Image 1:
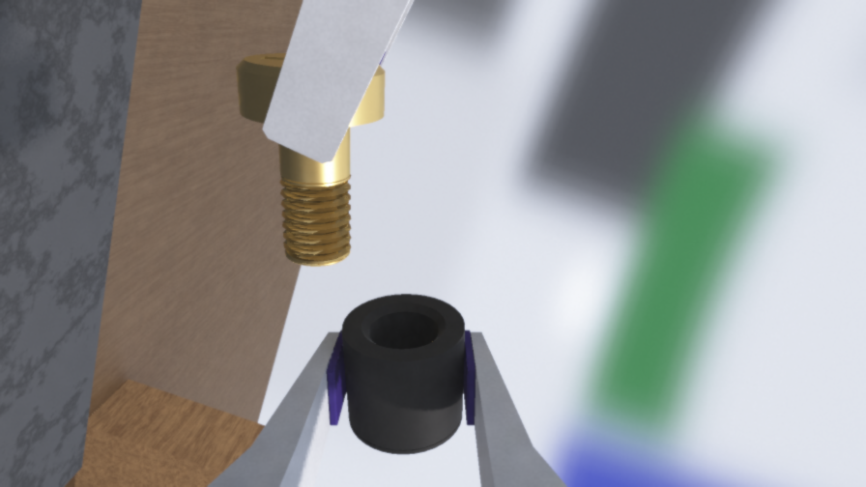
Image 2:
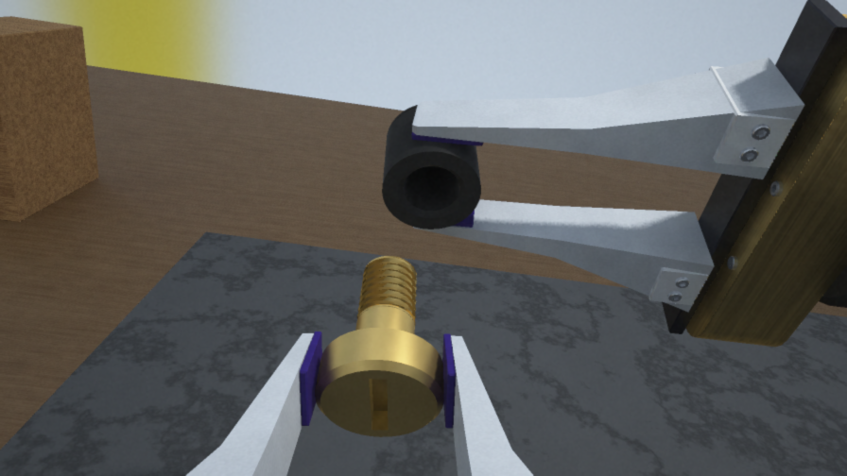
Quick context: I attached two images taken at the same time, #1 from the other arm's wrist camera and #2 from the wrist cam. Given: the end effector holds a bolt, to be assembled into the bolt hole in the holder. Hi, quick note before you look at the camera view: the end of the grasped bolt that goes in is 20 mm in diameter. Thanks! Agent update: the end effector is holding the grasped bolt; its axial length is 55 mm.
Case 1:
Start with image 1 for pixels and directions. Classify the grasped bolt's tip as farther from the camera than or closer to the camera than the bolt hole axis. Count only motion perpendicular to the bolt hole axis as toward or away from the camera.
Farther
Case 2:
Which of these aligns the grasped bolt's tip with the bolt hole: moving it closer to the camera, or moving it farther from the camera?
Closer
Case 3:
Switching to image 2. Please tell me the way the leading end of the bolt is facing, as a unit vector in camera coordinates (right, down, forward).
[0.01, -0.64, 0.77]
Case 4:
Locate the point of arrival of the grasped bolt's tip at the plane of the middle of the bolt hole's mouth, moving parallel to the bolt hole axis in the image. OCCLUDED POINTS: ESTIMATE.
[391, 244]
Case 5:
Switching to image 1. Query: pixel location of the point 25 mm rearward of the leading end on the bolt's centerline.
[315, 172]
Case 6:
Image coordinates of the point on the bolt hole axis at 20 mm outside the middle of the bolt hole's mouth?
[402, 262]
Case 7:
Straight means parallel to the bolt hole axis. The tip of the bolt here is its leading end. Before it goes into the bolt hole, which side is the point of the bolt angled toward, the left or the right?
It's angled toward the left.
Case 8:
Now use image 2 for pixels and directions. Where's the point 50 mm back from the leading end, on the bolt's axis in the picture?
[380, 390]
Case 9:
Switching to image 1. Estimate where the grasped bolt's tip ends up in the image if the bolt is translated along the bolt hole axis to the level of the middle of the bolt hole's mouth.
[322, 299]
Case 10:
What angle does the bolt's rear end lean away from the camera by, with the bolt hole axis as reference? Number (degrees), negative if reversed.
0
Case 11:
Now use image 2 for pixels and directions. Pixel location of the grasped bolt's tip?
[390, 274]
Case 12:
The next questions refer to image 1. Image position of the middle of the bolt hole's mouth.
[403, 324]
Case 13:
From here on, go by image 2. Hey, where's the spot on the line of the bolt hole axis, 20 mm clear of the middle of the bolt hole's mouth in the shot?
[432, 230]
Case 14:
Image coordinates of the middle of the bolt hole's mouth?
[431, 192]
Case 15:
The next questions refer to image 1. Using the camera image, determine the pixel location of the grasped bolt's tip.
[318, 253]
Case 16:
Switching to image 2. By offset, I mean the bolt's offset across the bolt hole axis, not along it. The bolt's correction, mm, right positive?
14.3 mm
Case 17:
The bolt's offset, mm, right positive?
-14.3 mm
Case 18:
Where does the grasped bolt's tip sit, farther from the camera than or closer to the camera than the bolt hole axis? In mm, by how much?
Farther, 26.1 mm
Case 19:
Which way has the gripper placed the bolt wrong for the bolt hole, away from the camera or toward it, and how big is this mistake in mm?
Away from the camera, 26.1 mm.
